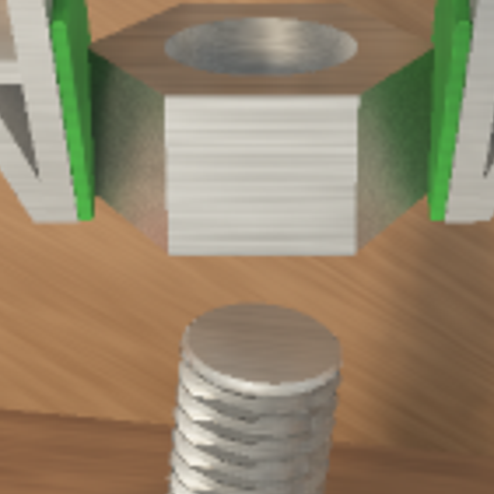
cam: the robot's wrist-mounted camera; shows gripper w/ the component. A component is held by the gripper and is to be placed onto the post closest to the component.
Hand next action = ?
Swing the component's back end 5.9° to the right and 2.8° nearer to the camera, pivoting on its leading end. Shift the component 2 mm to the right and 5 mm further from the camera. Then slide it straight on.
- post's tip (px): (262, 342)
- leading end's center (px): (261, 194)
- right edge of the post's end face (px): (338, 350)
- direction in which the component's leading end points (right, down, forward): [0.00, 0.93, 0.38]
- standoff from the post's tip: 18 mm
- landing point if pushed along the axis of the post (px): (242, 366)
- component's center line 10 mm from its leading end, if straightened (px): (273, 88)
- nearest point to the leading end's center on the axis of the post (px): (282, 173)
